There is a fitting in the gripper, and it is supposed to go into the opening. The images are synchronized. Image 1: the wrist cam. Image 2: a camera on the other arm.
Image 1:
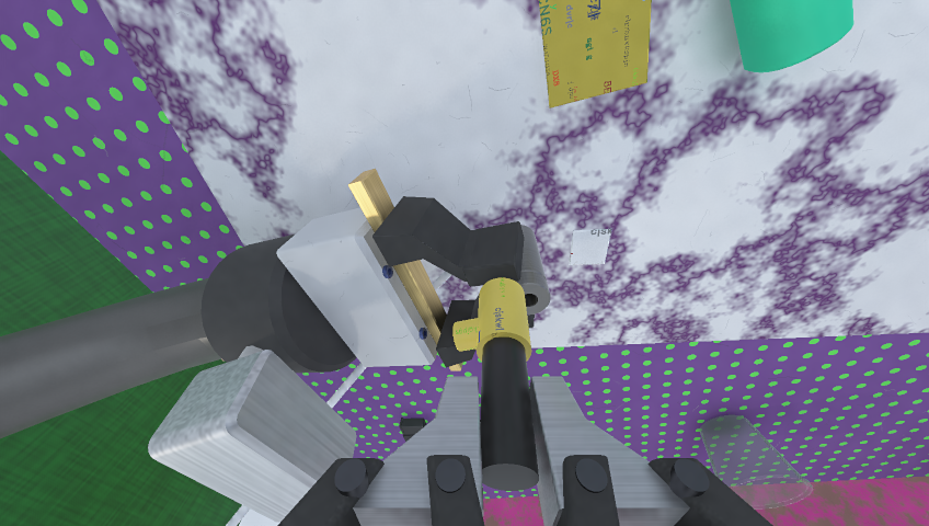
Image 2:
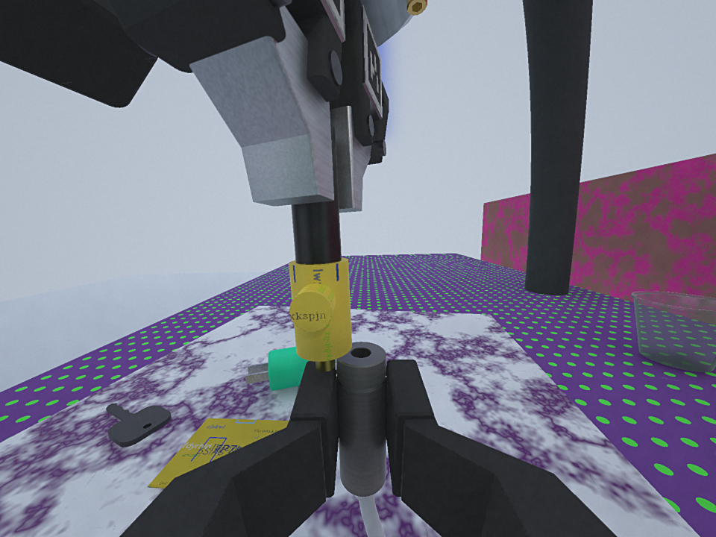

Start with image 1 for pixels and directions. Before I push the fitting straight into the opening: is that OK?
No. Shift the fitting 8.4 mm right and 8.0 mm to the far side. Then slide it straight in.
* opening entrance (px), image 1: (529, 300)
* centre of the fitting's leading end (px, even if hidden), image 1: (501, 284)
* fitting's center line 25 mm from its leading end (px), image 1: (503, 344)
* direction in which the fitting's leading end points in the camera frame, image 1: [0.07, -0.56, 0.82]
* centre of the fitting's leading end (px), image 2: (325, 366)
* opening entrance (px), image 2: (361, 352)
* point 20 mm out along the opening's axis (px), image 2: (359, 283)
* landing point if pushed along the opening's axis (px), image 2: (325, 367)
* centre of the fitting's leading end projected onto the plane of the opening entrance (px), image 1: (501, 284)
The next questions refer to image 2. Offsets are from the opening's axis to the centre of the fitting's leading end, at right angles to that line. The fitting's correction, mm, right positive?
9.5 mm
